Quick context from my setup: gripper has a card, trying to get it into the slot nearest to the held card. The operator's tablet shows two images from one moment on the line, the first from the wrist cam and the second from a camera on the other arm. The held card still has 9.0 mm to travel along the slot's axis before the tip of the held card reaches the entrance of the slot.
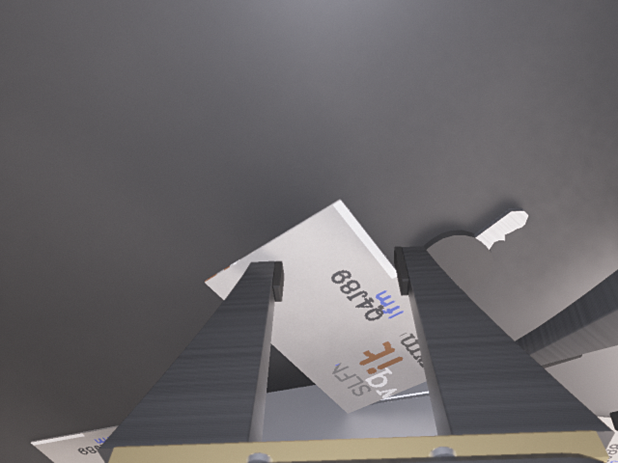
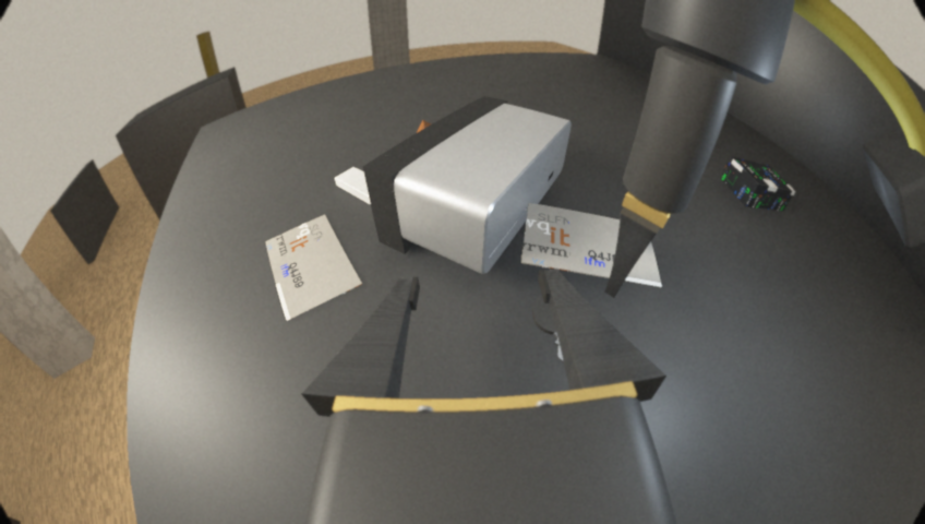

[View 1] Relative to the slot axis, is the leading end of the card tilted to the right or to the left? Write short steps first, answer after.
Leading end at (405, 389)
50 mm back along its center line: (333, 312)
If it were straight, that would be at (379, 298)
The difference has a component of 48.1 px to the left
At about 2.94 px/mm, that's 48.1 / 2.94 = 16.4 mm
Its rear end leans asin(16.4 / 50) = 19° that way, so its leading end points to the right
So: Right
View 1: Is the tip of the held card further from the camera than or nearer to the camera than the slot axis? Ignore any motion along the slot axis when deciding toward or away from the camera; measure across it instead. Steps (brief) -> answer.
View 1: leading end at (405, 389), slot at (412, 396)
View 2: leading end at (525, 229), slot at (510, 229)
Let g be the gap along the axis, d the offset away from view 1's camera, and s the offset to the right in view 1
s ≈ -2.1 mm
In view 1 it looks 3.1 mm out along the axis: 0.58 g + 0.82 d + 0.01 s = 3.1
In view 2 it looks 8.5 mm out along the axis: 0.97 g + 0.2 d - 0.17 s = 8.5
Solving: g = 8.9 mm, d = -2.5 mm
So: Nearer
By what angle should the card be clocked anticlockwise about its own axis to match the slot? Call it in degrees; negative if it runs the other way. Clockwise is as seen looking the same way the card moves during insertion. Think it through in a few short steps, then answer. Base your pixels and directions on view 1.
Across its leading end, its midline runs from (350, 411) to (465, 364)
Matched to the slot, that would run from (350, 410) to (465, 365)
So it's rolled about 1° anticlockwise
So: -1
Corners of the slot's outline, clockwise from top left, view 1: (350, 404), (478, 384), (478, 387), (350, 406)
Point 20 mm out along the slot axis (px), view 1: (404, 365)
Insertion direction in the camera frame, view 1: [0.28, 0.79, 0.54]
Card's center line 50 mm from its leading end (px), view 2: (603, 244)
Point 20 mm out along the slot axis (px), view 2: (539, 241)
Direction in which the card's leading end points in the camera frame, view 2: [-0.98, -0.17, 0.13]
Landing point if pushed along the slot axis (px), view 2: (512, 224)
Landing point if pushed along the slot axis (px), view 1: (409, 402)
